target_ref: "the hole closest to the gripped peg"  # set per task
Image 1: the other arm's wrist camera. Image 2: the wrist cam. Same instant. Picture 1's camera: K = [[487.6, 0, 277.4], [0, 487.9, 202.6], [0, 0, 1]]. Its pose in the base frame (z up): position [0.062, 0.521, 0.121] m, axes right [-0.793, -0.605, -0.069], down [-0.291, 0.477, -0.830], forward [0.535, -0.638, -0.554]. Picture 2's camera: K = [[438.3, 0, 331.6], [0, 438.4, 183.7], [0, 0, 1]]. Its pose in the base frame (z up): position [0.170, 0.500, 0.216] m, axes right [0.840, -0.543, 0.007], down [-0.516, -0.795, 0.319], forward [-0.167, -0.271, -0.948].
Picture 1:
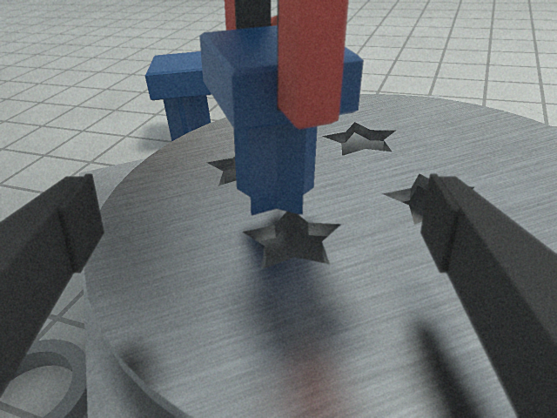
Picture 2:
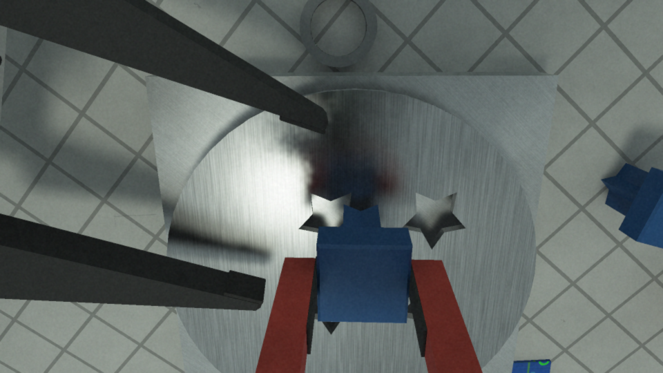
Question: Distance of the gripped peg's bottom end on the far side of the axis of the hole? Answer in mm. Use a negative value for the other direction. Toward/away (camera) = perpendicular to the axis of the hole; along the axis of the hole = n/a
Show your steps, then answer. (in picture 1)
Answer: Picture 1: leading end at [275, 197], hole at [292, 237]
Picture 2: leading end at [360, 224], hole at [330, 219]
Let g be the gap along the axis, d the offset away from picture 1's camera, and s the offset to the right in picture 1
s ≈ -4.0 mm
In picture 1 it looks 12.2 mm out along the axis: 0.79 g + 0.61 d + 0.01 s = 12.2
In picture 2 it looks 12.7 mm across the axis (right is positive): 0.95 d - 0.32 s = 12.7
Solving: g = 6.2 mm, d = 12.0 mm
Answer: 12.0

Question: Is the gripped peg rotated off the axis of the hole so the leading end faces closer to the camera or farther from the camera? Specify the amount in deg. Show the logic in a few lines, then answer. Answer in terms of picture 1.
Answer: If it were straight, the gripped peg would be seen about 57° from end-on
It's seen about 56° from end-on
Its rear end leans 57 - 56 = 1° closer to the camera, so its leading end points farther from the camera
Answer: Farther, 1°

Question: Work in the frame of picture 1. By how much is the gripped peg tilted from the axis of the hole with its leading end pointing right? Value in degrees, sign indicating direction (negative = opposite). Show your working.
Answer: Leading end at [275, 197]
30 mm back along its center line: [276, 102]
If it were straight, that would be at [267, 101]
The difference has a component of 8.5 px right
At about 3.83 px/mm, that's 8.5 / 3.83 = 2.2 mm
Its rear end leans asin(2.2 / 30) = 4° that way, so its leading end points left
Answer: -4
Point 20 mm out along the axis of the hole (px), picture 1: [288, 177]
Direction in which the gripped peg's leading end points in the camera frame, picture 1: [-0.01, 0.82, 0.57]
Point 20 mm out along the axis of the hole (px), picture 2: [331, 238]
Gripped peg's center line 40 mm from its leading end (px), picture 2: [362, 277]
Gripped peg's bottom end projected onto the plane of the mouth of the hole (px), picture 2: [359, 218]
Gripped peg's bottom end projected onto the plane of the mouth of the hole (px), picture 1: [277, 214]

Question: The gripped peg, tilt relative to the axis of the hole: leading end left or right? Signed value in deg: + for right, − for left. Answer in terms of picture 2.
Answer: 3

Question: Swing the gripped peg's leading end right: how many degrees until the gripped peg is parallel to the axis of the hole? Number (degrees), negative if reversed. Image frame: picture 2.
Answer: -3
